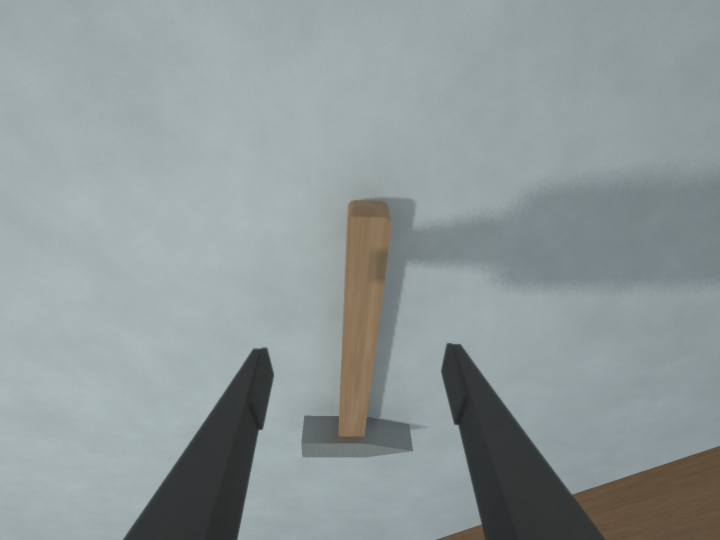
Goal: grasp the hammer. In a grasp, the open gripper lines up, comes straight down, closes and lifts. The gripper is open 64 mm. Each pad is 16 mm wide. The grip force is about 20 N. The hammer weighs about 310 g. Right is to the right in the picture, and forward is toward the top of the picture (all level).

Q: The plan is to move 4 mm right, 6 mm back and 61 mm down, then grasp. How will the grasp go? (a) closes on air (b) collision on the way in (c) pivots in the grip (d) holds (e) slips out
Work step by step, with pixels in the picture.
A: Open fingertips: (301, 273) and (423, 270)
Their height above the table: 11 mm
Way in: clear.
The fingers overlap it by 6 mm from their tips.
Width at the pads: 20 mm
Once gripped, the pads press on it head-on.
Weight: about 310 g
Center of mass: (348, 427), 154 mm horizontally from the middle of where it's gripped
That's more twist than the pads can resist.
Answer: c
